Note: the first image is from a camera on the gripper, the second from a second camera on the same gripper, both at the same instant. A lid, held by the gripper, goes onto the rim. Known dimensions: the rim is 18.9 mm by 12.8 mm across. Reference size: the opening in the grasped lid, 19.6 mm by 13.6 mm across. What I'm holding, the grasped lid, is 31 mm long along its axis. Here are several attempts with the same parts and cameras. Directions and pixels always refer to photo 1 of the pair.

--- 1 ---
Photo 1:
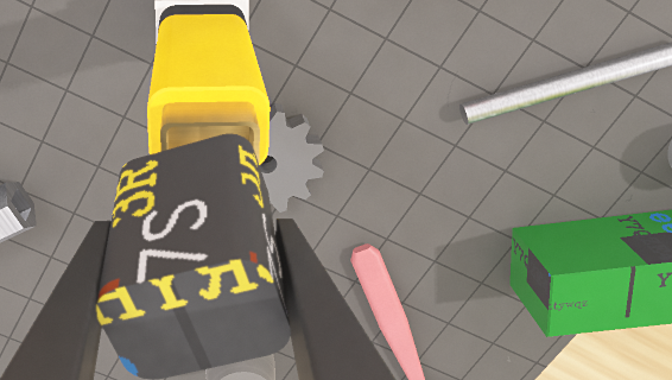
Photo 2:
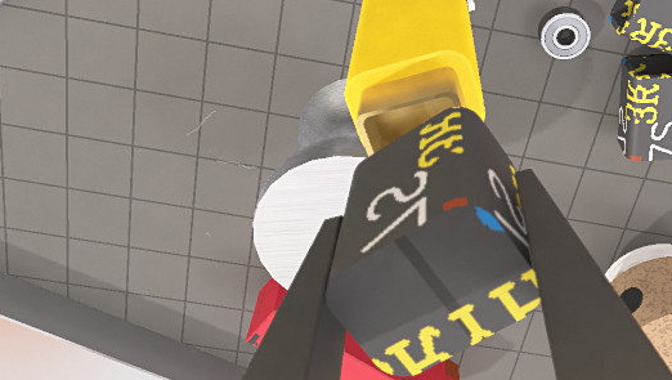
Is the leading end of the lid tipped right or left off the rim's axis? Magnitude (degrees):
right, 0.9°
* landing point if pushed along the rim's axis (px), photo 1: (193, 150)

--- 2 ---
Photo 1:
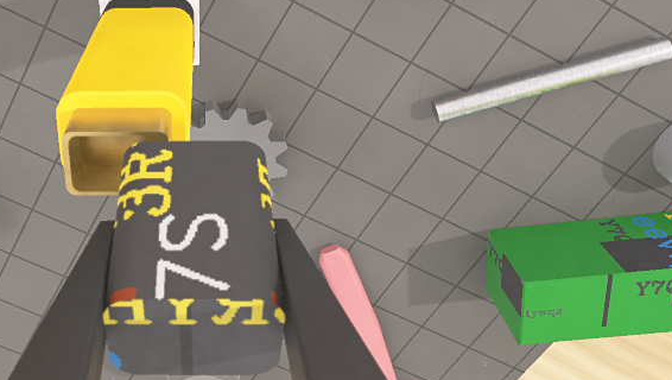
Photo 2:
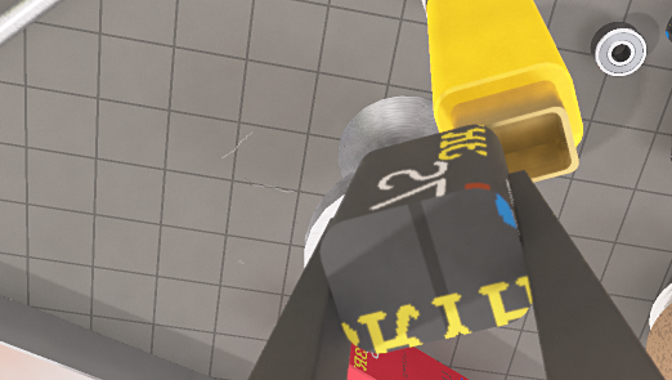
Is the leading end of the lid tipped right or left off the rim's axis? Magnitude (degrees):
left, 2.5°
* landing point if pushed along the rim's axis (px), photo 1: (195, 165)

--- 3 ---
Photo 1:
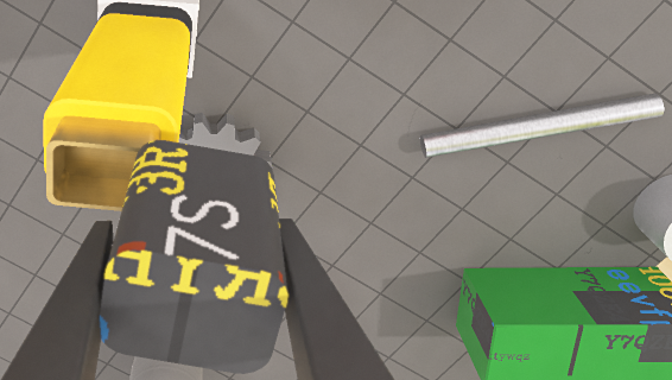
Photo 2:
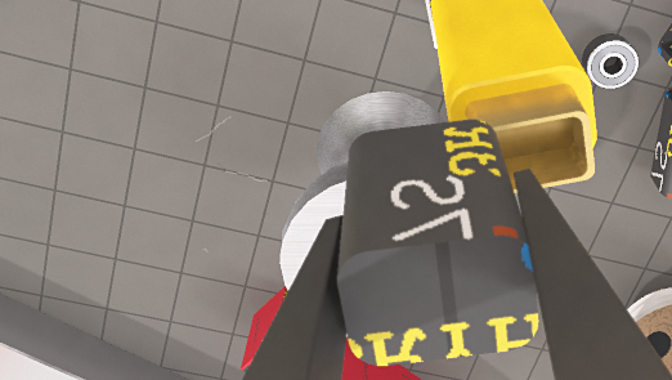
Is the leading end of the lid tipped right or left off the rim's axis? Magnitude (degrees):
right, 0.7°
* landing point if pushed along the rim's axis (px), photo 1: (200, 190)

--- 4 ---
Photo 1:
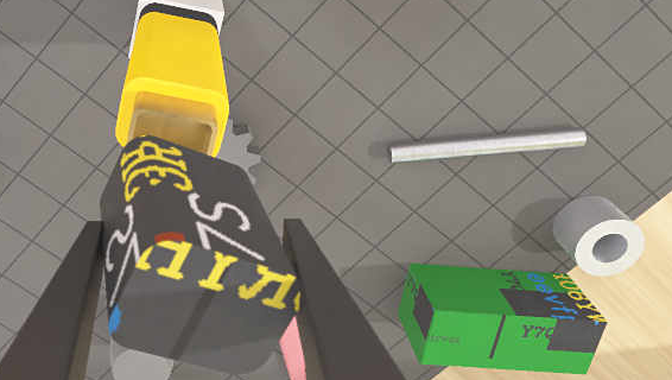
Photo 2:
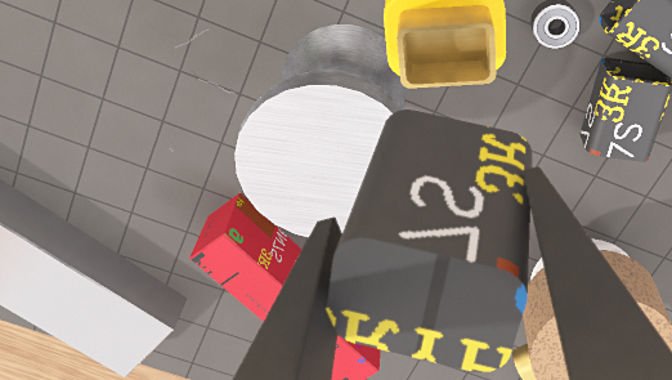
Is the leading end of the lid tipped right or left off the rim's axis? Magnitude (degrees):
left, 8.7°
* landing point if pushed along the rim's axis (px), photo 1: (177, 120)

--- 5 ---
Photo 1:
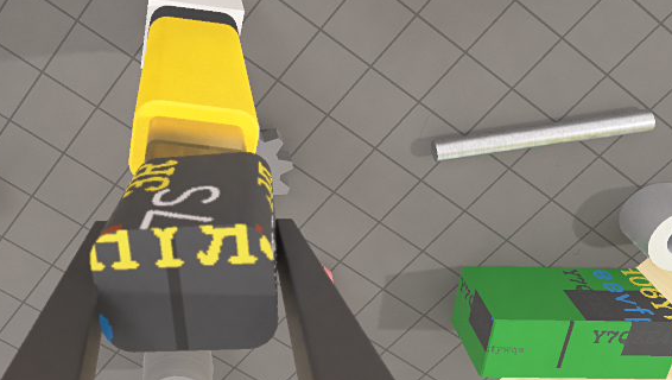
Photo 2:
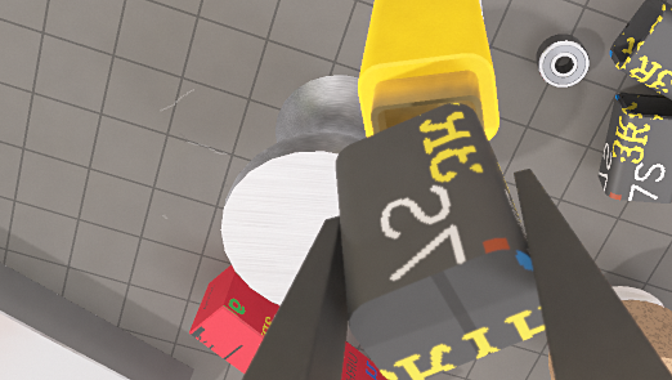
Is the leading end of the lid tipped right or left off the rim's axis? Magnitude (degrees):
right, 6.3°
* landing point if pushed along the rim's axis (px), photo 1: (204, 176)
